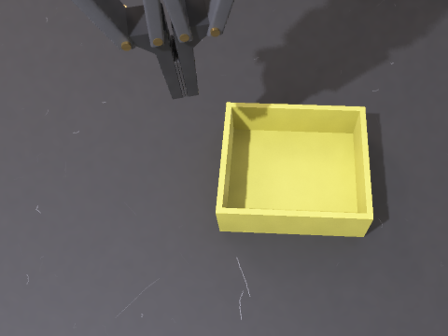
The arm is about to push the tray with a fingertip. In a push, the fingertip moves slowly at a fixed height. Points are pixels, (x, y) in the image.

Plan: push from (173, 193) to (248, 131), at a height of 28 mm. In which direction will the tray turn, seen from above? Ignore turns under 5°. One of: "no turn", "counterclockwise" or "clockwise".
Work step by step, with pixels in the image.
In the image, it goes mostly right.
The center of mass is at (293, 171). Projected to the push's height, it's at (294, 160).
The push's line passes above the center of mass.
Pushing right, above the center of mass, turns it clockwise.
Answer: clockwise
